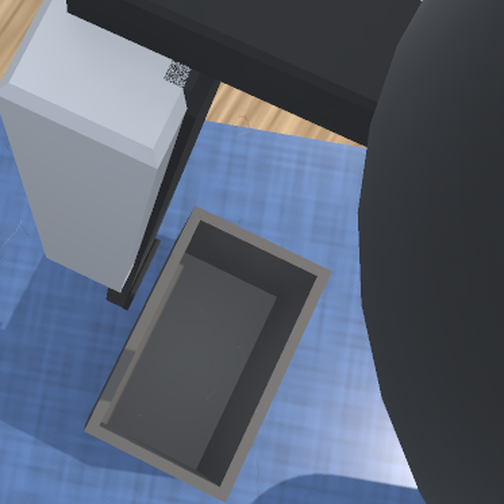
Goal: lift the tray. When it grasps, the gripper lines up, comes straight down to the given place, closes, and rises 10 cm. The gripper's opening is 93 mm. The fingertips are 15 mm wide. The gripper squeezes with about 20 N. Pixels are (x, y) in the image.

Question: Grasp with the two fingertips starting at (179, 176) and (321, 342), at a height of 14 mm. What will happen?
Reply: It slips out as the fingers close.
